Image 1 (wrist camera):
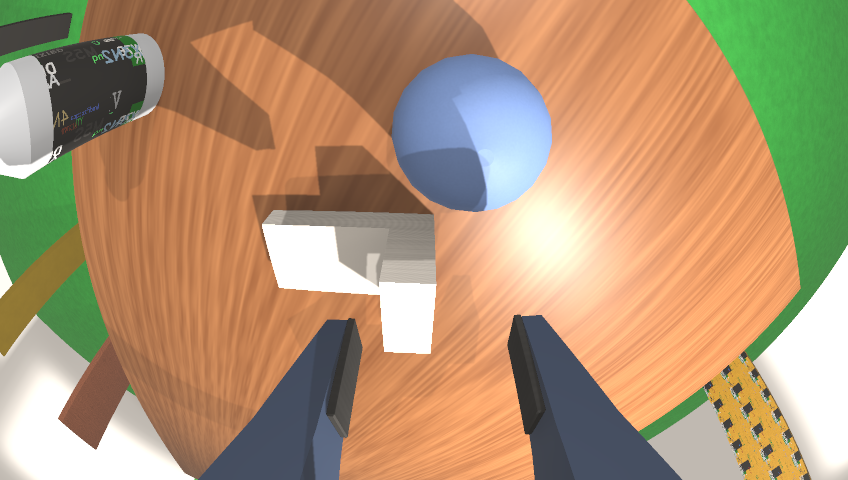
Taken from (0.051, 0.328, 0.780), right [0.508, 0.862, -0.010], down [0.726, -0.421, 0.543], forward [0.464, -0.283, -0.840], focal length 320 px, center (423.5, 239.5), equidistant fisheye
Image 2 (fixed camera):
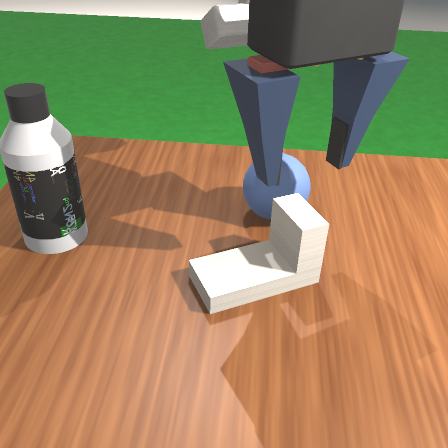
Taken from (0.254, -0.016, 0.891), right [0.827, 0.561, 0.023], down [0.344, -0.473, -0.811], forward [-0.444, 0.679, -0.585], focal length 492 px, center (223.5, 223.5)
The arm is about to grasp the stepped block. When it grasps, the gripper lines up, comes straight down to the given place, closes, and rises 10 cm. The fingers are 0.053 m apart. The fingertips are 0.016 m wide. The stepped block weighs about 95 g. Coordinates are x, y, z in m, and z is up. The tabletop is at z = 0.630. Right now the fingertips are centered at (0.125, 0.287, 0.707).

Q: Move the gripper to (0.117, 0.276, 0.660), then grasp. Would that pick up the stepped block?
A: Yes

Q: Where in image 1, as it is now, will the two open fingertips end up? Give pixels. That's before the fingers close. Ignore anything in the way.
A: (347, 251) and (461, 249)

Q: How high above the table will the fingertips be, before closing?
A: 0.030 m

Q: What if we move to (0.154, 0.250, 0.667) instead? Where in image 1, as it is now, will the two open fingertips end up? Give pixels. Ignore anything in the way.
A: (350, 326) and (448, 326)

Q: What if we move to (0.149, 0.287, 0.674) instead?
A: (401, 307) and (513, 304)
